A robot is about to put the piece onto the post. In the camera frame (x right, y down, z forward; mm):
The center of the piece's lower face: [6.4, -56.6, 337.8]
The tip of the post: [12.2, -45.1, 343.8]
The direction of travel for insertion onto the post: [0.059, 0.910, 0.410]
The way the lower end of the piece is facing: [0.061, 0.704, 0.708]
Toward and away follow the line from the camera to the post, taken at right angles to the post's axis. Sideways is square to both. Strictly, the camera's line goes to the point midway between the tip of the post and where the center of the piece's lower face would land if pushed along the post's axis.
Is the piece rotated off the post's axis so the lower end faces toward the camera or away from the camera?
away

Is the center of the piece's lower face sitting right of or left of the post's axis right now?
left

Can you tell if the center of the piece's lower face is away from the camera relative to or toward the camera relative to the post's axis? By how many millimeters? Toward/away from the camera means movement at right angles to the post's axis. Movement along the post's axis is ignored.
toward, 0.8 mm
